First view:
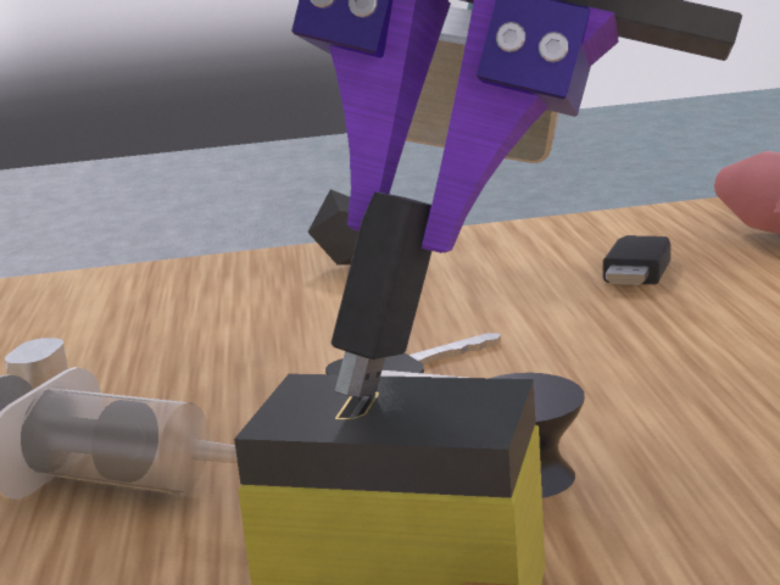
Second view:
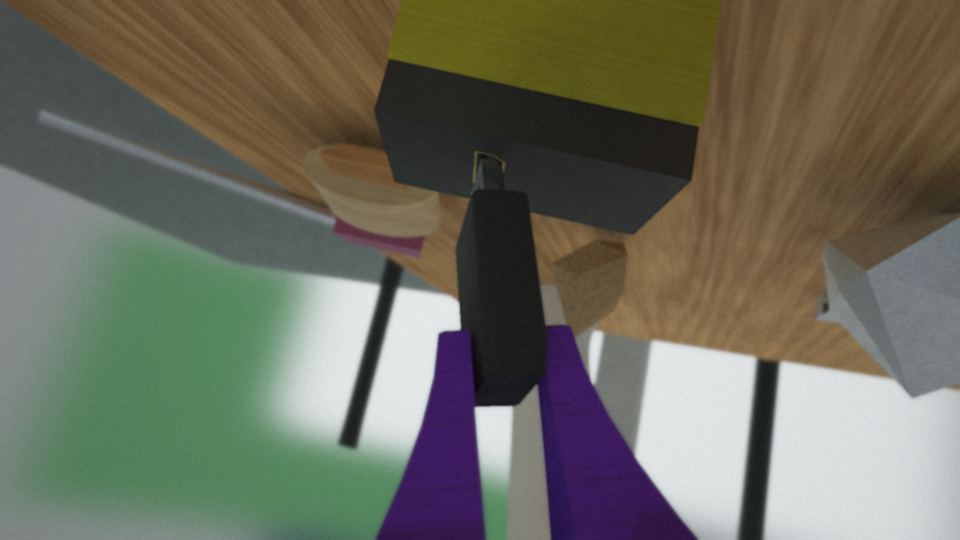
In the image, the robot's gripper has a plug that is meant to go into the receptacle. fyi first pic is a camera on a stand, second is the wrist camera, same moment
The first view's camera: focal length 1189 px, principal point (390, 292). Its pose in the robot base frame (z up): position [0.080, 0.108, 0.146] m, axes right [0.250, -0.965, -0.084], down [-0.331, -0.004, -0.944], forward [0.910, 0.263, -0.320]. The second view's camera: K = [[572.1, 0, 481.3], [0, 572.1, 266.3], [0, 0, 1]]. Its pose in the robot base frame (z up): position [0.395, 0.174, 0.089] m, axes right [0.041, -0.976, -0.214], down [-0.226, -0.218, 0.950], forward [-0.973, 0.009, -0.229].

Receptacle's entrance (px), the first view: (359, 403)
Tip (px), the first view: (357, 392)
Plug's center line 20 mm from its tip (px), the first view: (382, 298)
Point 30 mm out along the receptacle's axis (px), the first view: (345, 264)
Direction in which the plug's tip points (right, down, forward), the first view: [-0.25, 0.96, 0.11]
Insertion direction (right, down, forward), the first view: [0.08, 0.94, 0.32]
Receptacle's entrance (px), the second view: (488, 170)
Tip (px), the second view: (485, 182)
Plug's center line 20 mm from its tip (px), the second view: (494, 274)
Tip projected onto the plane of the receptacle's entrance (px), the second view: (488, 170)
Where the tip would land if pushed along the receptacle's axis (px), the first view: (358, 403)
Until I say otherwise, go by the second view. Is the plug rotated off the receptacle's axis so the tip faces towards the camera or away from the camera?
Away
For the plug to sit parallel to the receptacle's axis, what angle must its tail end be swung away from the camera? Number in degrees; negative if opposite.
18
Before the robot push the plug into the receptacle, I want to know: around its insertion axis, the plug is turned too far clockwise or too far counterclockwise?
Too far clockwise
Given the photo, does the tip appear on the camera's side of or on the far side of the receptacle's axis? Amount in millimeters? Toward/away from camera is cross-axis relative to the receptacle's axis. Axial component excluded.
0 mm
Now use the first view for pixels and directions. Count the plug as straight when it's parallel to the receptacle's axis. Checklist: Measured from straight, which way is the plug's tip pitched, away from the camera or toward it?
The tip is pitched 11° toward the camera.
